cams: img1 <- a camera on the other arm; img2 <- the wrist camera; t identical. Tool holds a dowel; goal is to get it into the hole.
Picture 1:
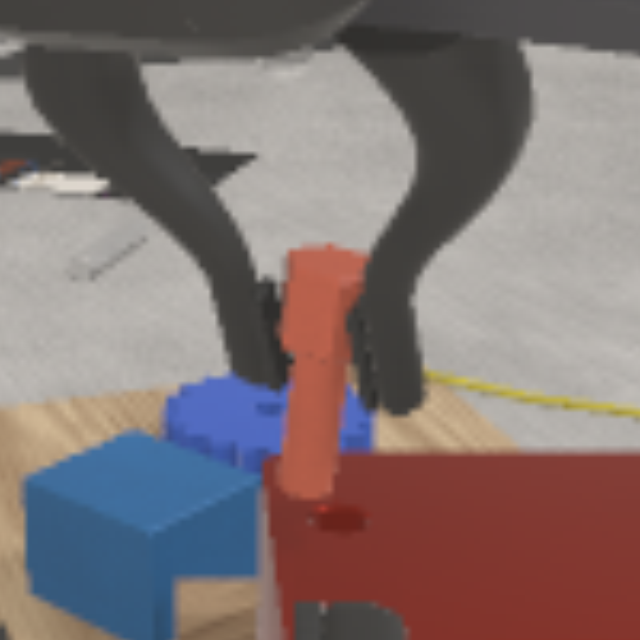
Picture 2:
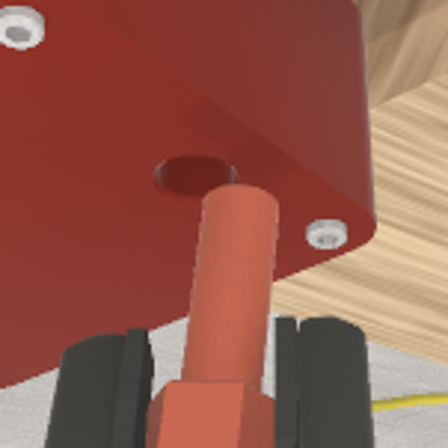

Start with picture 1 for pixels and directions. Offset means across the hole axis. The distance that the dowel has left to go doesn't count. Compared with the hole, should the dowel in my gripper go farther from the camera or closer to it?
It should go closer to the camera.
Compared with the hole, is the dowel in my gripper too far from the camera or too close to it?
It's too far from the camera.
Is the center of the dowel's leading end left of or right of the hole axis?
left
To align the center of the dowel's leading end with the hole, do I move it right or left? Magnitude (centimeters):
right, 0.51 cm
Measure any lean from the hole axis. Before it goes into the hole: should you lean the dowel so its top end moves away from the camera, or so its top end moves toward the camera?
away
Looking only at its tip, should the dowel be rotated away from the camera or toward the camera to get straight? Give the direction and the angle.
Toward the camera, 2.5°
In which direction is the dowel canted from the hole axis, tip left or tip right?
left
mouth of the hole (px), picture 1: [340, 518]
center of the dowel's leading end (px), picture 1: [304, 487]
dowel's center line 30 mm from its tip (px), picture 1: [332, 284]
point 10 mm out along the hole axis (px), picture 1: [343, 452]
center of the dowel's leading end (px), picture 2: [241, 203]
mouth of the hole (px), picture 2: [195, 180]
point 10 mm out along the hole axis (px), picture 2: [193, 265]
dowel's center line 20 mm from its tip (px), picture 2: [220, 388]
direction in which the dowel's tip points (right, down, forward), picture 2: [0.09, -0.86, 0.50]
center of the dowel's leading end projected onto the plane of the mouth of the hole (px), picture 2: [241, 168]
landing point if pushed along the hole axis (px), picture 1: [303, 514]
